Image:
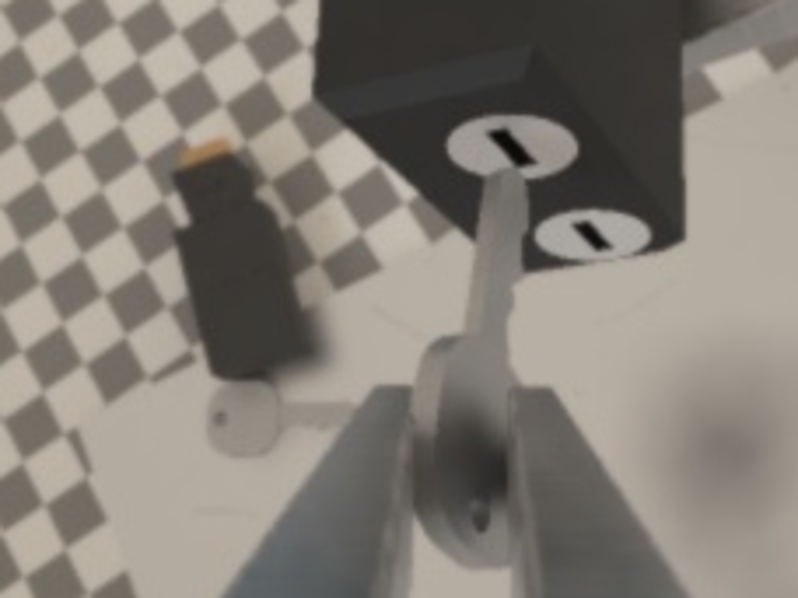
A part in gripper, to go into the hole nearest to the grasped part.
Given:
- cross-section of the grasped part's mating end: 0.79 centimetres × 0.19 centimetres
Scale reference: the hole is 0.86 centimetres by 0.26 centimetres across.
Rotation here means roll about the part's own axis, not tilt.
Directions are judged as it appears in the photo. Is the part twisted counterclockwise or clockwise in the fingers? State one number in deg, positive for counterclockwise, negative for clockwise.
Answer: +26
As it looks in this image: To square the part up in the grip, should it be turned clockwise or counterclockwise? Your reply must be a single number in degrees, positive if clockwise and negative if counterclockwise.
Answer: +26
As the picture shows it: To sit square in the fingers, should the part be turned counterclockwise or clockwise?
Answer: clockwise
